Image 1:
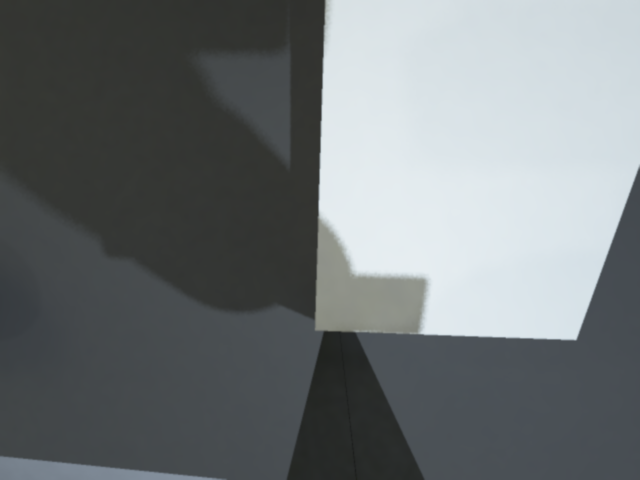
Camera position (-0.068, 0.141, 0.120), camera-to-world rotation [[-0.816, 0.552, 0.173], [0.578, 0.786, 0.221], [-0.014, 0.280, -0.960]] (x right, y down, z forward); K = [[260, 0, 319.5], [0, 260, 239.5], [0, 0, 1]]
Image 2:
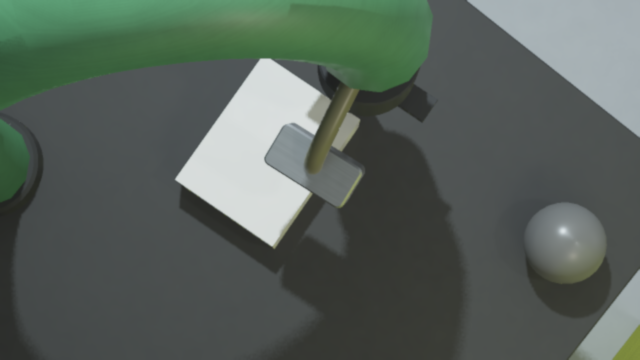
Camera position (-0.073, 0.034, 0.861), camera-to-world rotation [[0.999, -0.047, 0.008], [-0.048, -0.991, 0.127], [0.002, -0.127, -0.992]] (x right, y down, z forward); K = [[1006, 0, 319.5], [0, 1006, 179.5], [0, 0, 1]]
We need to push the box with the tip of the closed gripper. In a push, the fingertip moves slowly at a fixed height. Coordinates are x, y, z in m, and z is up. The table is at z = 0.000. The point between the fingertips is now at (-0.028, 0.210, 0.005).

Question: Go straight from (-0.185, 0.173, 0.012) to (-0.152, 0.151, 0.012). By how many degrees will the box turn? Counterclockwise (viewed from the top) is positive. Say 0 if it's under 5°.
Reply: 15
